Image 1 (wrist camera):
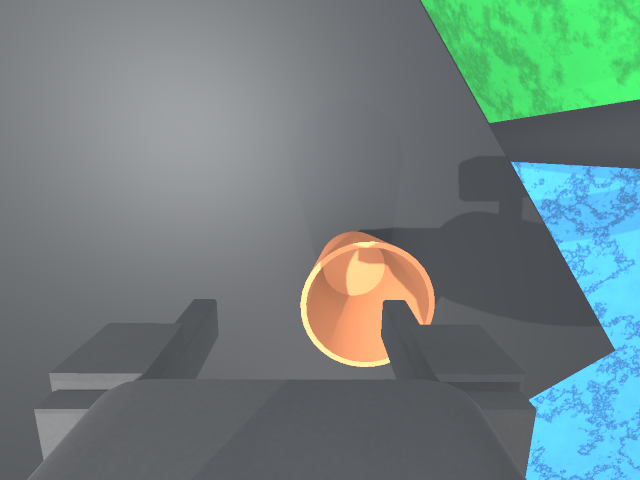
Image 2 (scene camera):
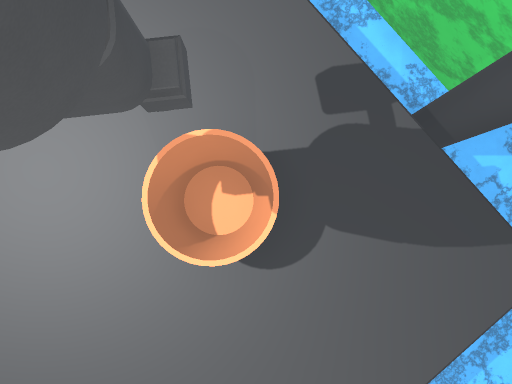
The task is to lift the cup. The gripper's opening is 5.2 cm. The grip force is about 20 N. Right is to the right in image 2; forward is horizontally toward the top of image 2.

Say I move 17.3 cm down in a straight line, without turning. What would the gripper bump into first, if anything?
The cup
